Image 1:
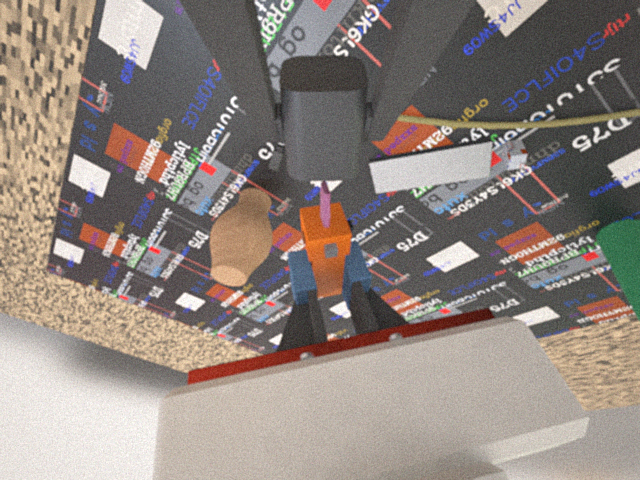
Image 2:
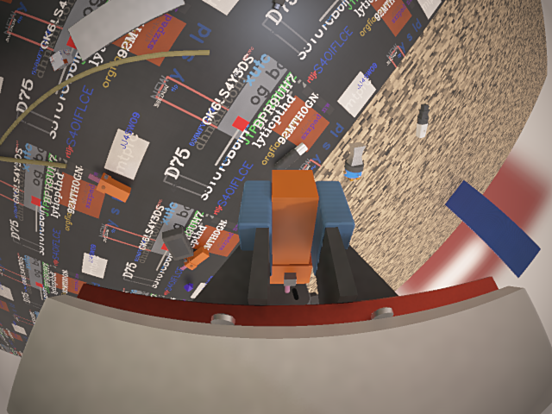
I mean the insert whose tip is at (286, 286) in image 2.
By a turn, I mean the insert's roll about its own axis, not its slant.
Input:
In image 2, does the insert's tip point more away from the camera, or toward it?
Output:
away
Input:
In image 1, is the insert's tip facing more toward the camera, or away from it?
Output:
toward
